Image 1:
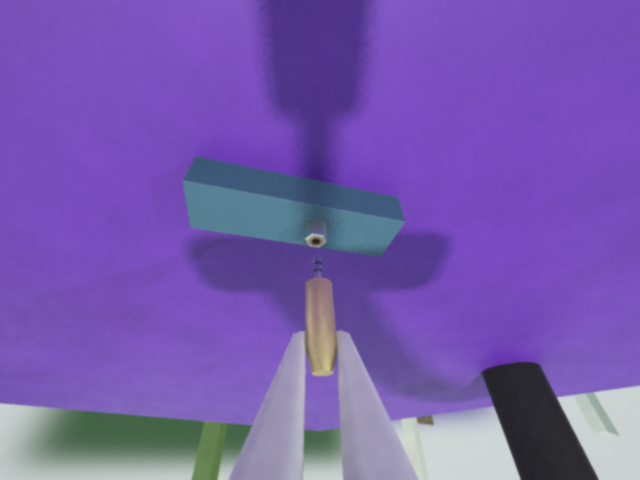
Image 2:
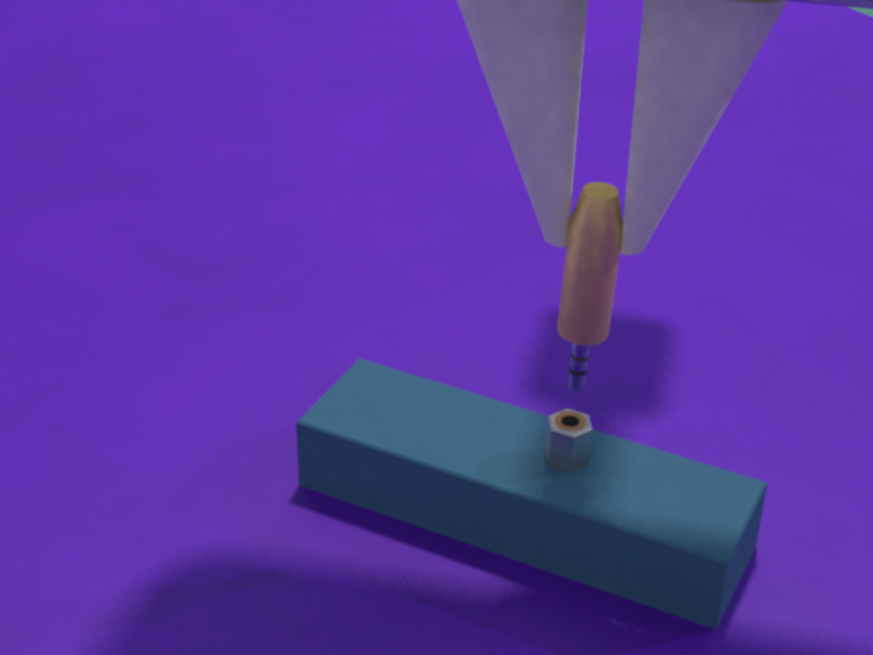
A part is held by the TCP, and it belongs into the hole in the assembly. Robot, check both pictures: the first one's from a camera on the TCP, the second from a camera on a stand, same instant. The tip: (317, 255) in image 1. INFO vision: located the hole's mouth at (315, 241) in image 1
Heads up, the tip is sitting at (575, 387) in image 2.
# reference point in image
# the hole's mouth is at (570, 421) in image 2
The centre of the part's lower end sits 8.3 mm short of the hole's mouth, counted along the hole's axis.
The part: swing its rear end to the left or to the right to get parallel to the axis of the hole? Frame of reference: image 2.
left

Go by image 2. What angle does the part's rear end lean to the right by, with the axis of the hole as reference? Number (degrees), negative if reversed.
2.0
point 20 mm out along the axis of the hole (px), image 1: (315, 280)
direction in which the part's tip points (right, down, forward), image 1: [-0.05, -0.76, 0.65]
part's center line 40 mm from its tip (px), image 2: (597, 216)
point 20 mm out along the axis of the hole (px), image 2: (576, 340)
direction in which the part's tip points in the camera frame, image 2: [-0.05, 0.83, 0.56]
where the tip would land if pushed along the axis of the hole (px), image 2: (573, 420)
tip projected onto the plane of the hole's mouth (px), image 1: (317, 240)

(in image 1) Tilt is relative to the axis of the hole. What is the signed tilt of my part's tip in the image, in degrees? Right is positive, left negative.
-2.0°
